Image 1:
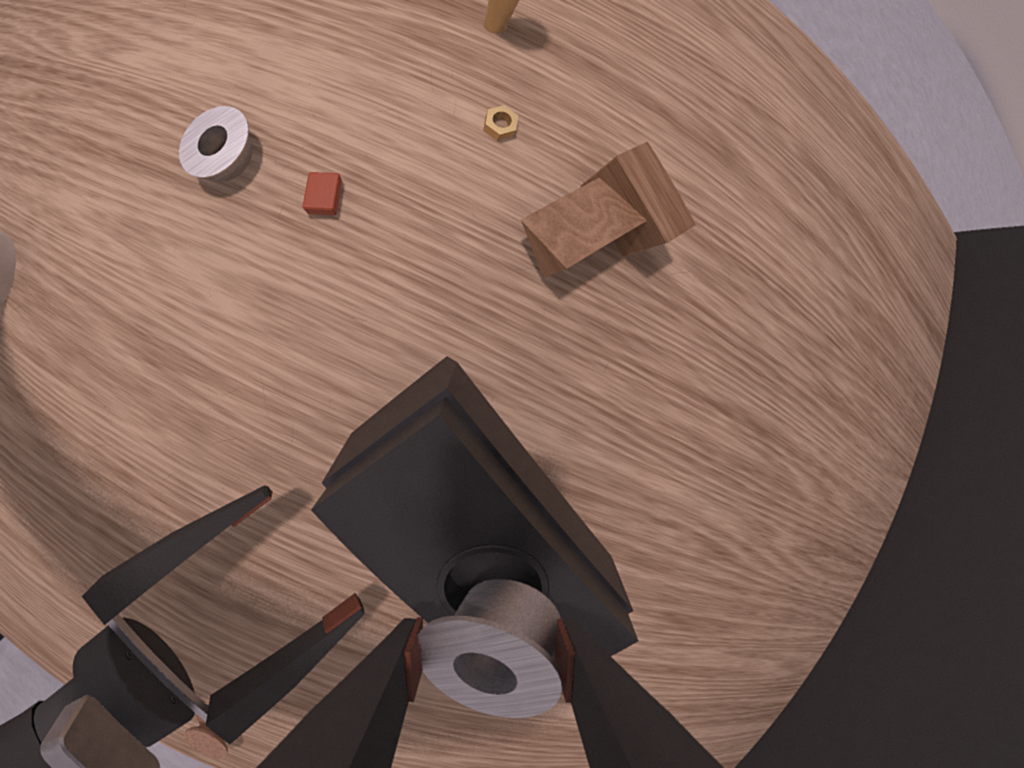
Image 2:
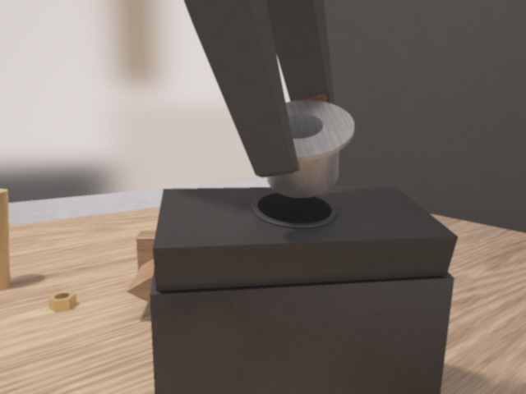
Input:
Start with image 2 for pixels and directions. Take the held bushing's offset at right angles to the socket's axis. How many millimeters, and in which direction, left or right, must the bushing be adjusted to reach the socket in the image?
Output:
2.1 mm, left
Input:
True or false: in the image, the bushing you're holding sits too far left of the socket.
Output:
False
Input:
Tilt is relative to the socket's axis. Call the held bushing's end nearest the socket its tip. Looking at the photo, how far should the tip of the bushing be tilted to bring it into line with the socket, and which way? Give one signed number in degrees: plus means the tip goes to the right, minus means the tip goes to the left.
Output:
-6.2°
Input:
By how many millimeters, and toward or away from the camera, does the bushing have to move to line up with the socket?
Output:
6.1 mm toward the camera.
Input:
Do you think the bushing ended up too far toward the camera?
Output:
No
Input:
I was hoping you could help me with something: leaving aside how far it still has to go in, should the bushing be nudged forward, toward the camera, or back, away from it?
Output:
forward
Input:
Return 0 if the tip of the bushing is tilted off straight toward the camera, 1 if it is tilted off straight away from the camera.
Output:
1
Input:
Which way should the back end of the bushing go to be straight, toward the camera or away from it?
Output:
Away from the camera, by 18.8°.
